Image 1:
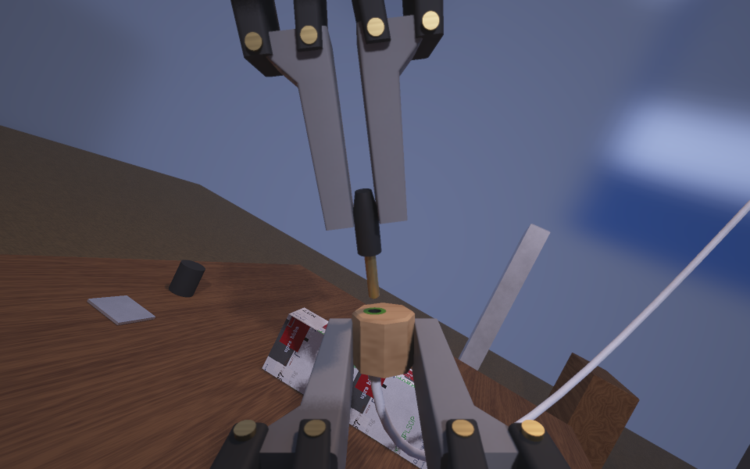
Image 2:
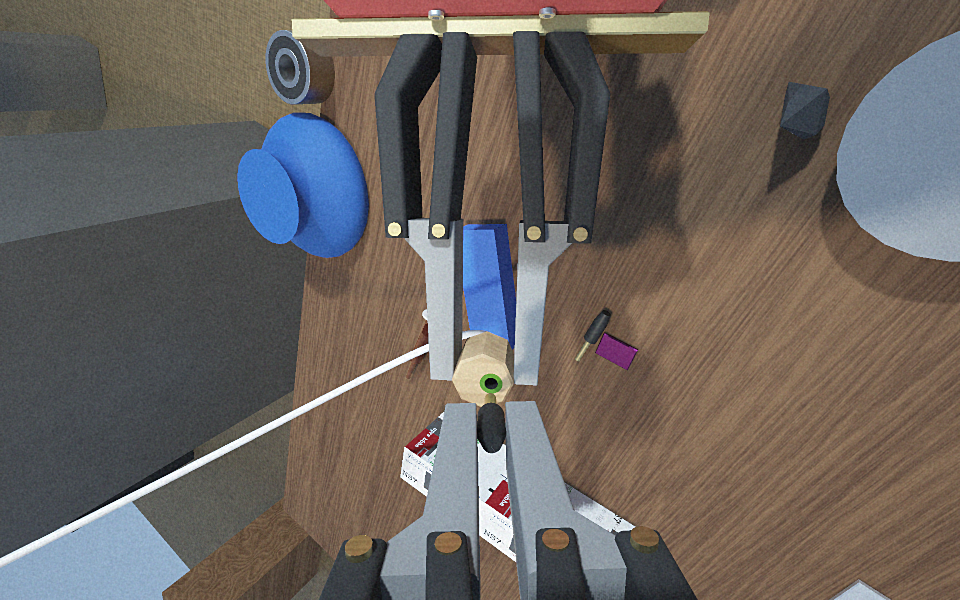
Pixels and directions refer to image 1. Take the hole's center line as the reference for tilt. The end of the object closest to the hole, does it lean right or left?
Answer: It leans right.

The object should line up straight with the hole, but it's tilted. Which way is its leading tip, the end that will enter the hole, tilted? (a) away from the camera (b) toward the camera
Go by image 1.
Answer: a

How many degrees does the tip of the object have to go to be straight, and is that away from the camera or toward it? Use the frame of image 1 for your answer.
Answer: 16°, toward the camera

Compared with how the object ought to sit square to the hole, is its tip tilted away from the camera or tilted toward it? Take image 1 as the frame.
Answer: Away from the camera

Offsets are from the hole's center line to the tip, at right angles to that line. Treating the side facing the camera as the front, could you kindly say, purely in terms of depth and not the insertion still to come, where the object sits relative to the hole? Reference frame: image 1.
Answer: Behind it

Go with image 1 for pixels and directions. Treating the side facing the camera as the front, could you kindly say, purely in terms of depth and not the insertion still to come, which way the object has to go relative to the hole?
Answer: Toward the front

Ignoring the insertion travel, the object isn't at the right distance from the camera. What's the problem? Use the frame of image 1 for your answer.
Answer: It's too far from the camera.
